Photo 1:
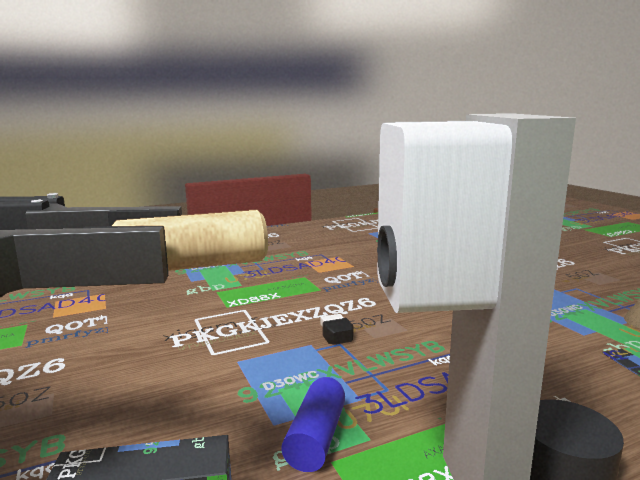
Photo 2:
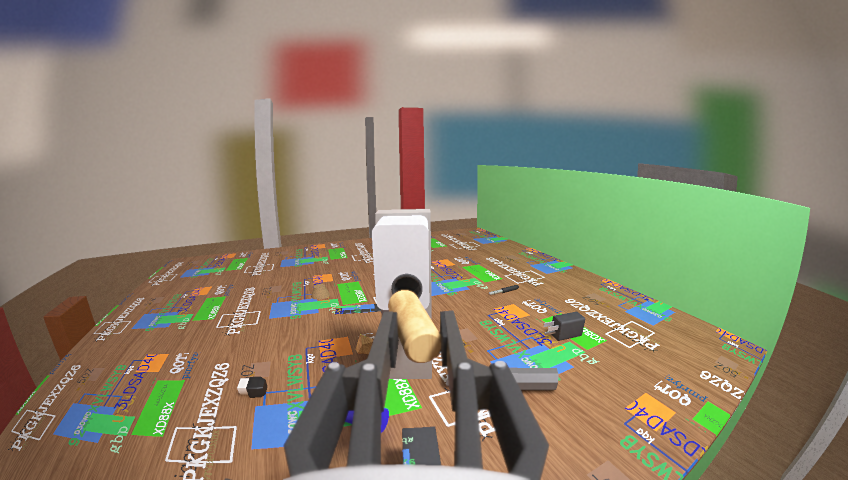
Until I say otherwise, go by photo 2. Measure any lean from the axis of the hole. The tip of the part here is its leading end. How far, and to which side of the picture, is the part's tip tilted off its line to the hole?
14.2° to the left
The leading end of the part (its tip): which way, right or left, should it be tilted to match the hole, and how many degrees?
Right, 14.2°
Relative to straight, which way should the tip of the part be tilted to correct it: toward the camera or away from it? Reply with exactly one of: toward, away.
toward
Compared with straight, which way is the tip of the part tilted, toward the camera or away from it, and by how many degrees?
Away from the camera, 2.9°
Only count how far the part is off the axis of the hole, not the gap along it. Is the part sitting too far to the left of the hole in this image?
Yes
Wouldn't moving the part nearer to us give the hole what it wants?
No
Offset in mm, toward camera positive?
11.5 mm
